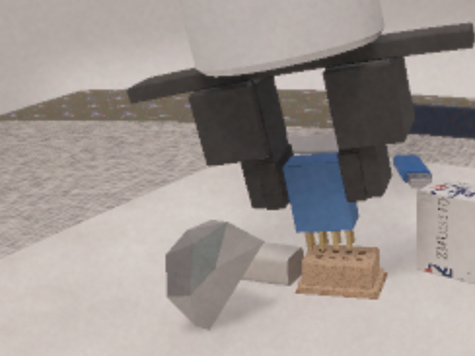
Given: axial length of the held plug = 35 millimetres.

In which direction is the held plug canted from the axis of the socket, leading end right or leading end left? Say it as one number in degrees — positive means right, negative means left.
6

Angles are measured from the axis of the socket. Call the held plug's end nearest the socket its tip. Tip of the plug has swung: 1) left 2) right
2

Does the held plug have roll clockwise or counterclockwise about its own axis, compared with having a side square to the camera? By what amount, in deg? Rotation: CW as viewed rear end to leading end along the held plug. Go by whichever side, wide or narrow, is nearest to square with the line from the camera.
18 degrees clockwise
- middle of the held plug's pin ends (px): [331, 246]
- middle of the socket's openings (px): [340, 254]
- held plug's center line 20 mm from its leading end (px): [322, 196]
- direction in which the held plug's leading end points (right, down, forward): [0.18, 0.86, 0.48]
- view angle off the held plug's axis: 65 degrees
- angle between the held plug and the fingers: 3 degrees
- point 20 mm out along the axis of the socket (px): [338, 204]
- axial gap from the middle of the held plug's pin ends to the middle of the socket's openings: 3.3 mm
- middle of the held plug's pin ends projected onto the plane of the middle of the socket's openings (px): [332, 253]
